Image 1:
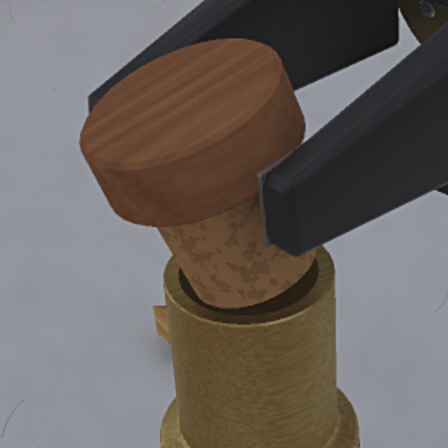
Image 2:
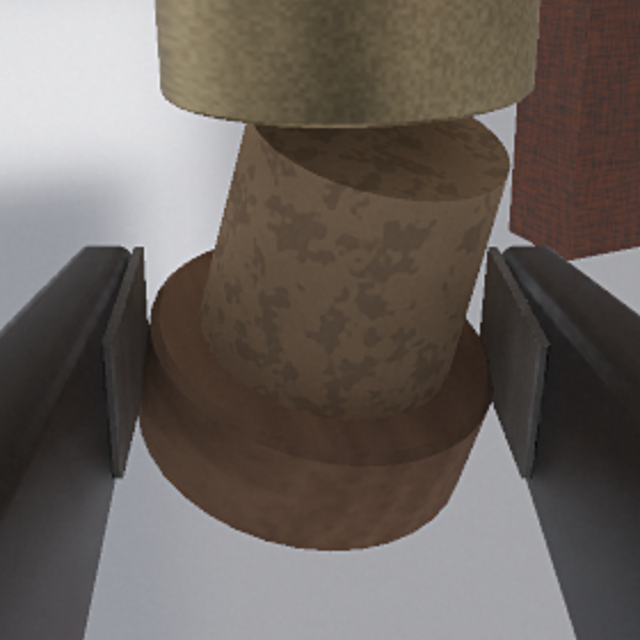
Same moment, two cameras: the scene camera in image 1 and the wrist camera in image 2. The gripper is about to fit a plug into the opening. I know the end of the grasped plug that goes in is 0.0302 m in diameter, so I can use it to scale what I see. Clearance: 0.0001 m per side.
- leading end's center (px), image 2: x=380, y=131
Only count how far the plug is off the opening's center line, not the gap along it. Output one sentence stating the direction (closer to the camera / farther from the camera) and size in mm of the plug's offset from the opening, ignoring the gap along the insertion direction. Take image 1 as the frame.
The plug is 4.0 mm closer to the camera.
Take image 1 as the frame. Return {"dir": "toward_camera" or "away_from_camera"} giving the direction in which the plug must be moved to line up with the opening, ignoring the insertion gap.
{"dir": "away_from_camera"}
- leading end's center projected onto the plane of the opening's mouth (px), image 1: x=255, y=281
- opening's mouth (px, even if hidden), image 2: x=345, y=86
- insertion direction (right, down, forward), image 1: [0.08, 0.81, 0.59]
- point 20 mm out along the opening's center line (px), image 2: x=345, y=269
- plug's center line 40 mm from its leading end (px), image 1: x=182, y=108
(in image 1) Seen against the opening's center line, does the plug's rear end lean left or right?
left
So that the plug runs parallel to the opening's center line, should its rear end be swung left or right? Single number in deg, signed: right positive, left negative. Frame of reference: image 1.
18
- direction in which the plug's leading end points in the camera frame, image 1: [0.38, 0.75, 0.54]
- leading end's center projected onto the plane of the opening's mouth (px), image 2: x=381, y=81
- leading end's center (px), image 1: x=254, y=262
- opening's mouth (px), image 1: x=248, y=271
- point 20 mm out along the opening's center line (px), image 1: x=243, y=193
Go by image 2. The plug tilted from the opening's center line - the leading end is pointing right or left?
right
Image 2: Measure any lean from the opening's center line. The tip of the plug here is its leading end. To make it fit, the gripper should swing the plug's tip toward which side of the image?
Left
